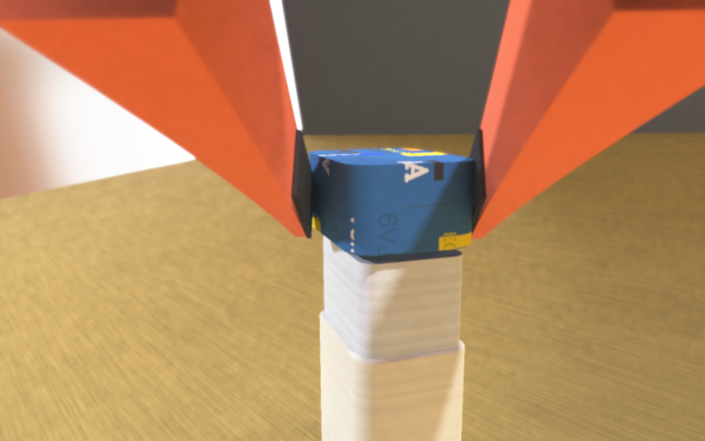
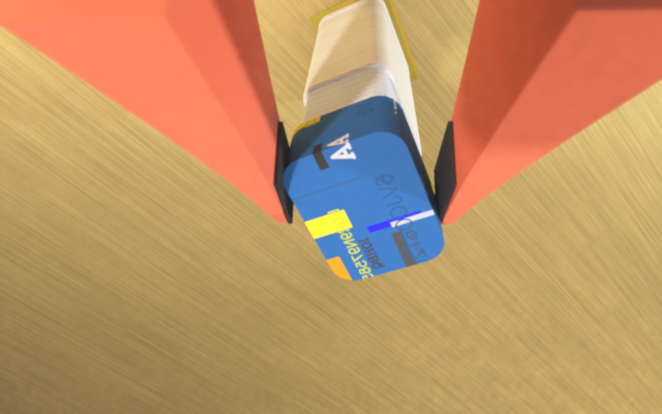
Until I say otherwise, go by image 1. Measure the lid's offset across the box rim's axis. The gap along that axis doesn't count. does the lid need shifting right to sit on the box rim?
yes
